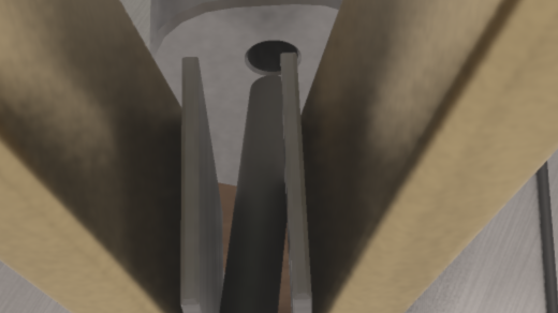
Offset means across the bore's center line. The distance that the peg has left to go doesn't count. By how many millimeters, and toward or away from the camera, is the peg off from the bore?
2 mm toward the camera.
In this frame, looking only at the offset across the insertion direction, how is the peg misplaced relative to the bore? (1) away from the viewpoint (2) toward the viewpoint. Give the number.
2
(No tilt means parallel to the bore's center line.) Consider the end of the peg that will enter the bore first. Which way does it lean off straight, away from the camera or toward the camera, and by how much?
Away from the camera, 8°
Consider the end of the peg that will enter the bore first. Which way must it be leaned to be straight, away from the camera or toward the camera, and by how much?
Toward the camera, 8°
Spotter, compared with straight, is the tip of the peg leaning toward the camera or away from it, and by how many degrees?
Away from the camera, 8°
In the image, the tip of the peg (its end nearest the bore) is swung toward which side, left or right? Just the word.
right
